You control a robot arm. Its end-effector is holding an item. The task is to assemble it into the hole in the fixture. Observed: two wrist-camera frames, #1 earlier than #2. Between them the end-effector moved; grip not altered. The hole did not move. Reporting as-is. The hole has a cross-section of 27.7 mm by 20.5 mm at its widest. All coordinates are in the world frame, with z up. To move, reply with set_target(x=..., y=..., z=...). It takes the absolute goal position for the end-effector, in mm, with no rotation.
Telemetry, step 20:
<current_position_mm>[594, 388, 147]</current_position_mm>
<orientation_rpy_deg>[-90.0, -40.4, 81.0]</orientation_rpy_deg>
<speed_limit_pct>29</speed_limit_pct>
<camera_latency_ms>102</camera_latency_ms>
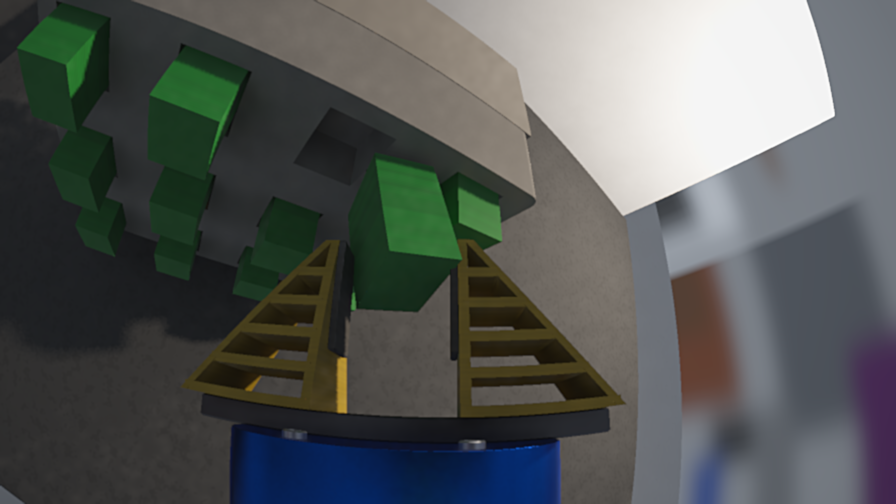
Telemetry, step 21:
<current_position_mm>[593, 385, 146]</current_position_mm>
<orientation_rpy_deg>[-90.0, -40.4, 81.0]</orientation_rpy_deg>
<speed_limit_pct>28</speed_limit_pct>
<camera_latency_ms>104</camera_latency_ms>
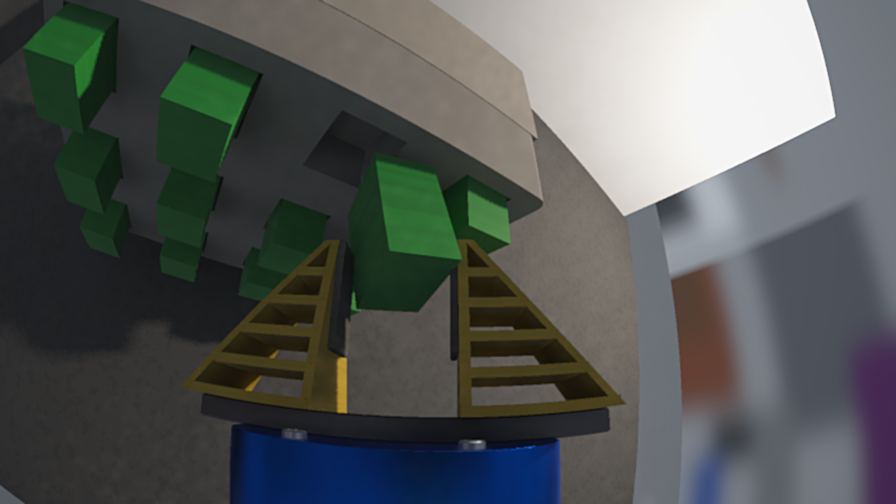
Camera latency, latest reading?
104 ms
